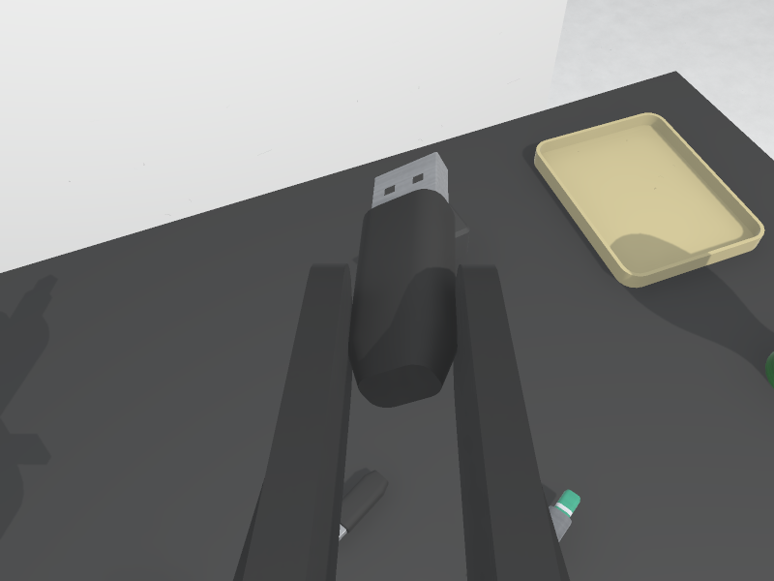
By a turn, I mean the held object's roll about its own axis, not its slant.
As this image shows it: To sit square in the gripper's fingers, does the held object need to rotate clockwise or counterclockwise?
Clockwise
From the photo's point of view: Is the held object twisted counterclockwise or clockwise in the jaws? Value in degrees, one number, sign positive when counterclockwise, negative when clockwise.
+29
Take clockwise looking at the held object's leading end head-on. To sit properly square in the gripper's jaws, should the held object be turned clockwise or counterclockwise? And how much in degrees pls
Counterclockwise, 29 degrees
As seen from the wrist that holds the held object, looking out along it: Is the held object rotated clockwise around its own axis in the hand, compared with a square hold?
No
